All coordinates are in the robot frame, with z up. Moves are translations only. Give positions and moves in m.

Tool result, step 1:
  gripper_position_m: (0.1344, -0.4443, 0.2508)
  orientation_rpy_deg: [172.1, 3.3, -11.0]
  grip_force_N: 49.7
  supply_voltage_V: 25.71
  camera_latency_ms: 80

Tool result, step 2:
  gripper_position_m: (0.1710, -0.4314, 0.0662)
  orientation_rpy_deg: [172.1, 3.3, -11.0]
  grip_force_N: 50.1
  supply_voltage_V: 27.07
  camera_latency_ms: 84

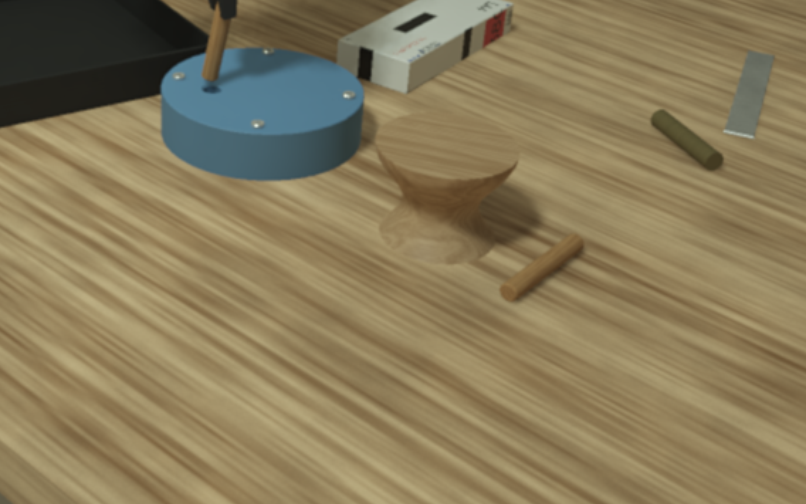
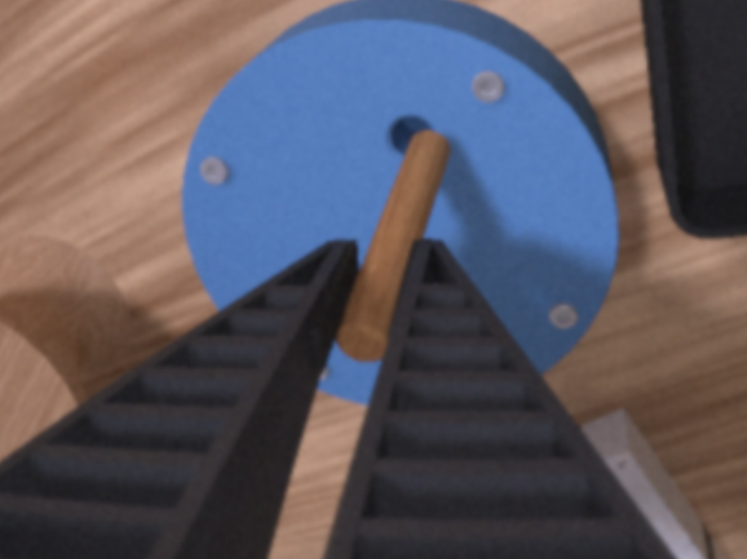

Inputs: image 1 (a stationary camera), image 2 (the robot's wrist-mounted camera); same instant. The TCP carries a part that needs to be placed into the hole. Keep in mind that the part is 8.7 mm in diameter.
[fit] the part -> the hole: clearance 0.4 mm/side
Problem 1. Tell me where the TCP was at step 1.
(0.1344, -0.4443, 0.2508)
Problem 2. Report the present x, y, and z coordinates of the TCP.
(0.1710, -0.4314, 0.0662)
